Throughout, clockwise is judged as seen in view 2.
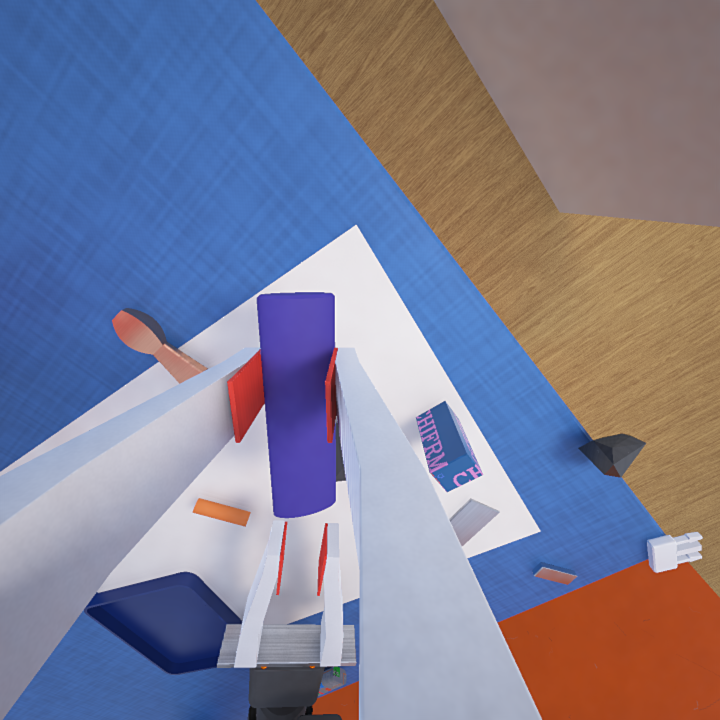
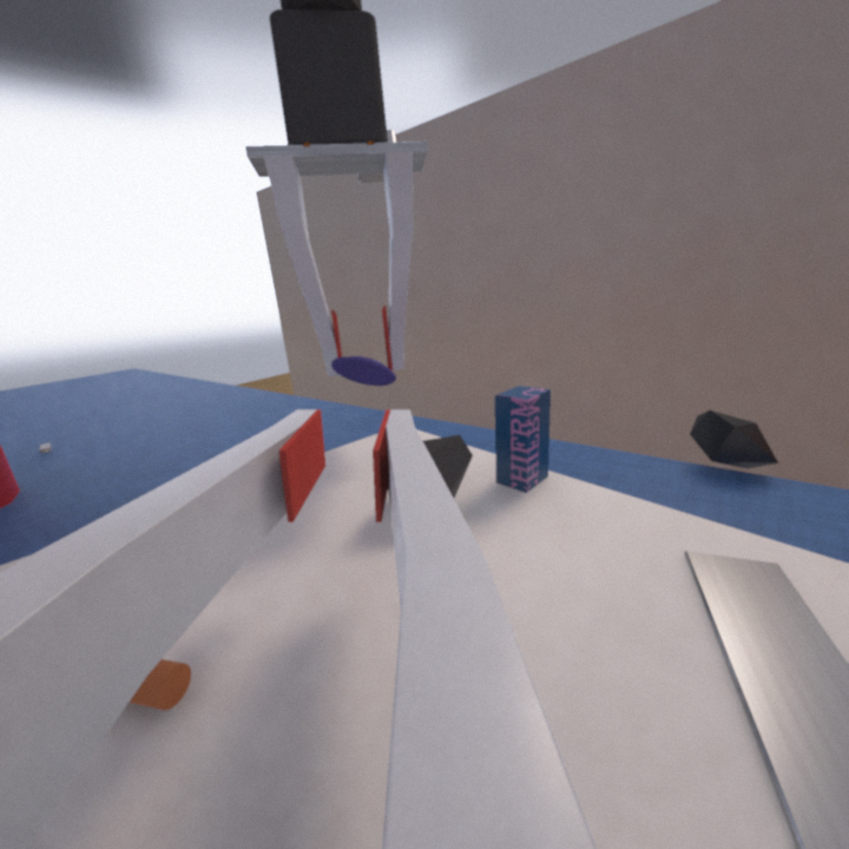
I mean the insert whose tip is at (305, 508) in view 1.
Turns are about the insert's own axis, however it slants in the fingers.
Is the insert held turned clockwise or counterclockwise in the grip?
clockwise
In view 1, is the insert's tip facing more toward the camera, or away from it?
away
